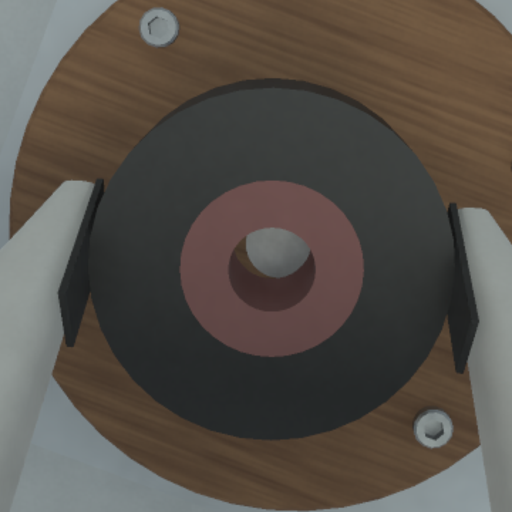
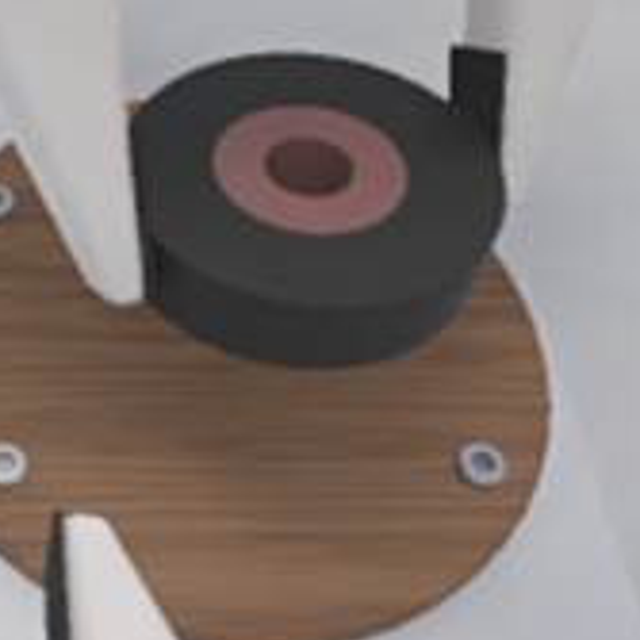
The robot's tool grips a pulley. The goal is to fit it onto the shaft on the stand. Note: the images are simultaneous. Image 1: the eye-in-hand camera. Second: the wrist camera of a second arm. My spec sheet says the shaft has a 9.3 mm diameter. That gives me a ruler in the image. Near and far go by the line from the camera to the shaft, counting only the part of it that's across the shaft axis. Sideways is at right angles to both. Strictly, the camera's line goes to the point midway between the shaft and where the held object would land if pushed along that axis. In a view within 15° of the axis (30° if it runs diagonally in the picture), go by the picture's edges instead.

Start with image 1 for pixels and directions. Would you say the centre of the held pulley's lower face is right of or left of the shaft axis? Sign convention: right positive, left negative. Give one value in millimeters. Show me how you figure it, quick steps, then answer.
Leading end at [272, 240], shaft at [280, 243]
Gap along the axis ≈ 2.8 mm
Pushed straight on, it lands at [272, 237]
Its miss has a component of 7.9 px left
Scale that way ≈ 7.46 px/mm
Offset = 7.9 / 7.46 = 1.1 mm
So: -1.1
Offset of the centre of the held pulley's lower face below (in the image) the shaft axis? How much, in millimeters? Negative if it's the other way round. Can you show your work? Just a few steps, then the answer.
Leading end at [272, 240], shaft at [280, 243]
Gap along the axis ≈ 2.8 mm
Pushed straight on, it lands at [272, 237]
Its miss has a component of 6.3 px up in the image
Scale that way ≈ 7.43 px/mm
Offset = 6.3 / 7.43 = 0.8 mm
So: -0.8
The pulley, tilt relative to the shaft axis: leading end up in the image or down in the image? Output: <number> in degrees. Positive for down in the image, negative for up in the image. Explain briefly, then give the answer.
Leading end at [272, 240]
10 mm back along its center line: [272, 266]
If it were straight, that would be at [270, 255]
The difference has a component of 10.8 px down in the image
At about 8.4 px/mm, that's 10.8 / 8.4 = 1.3 mm
Its rear end leans asin(1.3 / 10) = 7° that way, so its leading end points up in the image
So: -7
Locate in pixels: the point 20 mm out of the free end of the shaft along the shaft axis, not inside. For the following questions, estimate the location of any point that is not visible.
[279, 276]
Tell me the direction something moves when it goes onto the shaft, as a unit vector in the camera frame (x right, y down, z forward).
[0.00, -0.02, 1.00]
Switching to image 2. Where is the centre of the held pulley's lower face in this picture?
[289, 236]
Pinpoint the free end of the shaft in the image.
[272, 247]
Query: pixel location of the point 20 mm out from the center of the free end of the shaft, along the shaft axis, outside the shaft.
[320, 134]
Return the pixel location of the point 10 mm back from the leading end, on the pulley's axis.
[306, 174]
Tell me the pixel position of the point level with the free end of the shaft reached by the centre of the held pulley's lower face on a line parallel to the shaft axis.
[282, 250]
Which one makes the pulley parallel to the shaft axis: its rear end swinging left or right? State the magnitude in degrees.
6° right
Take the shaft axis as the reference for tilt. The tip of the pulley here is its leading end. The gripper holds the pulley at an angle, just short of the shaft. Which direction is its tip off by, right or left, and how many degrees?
Right, 6 degrees
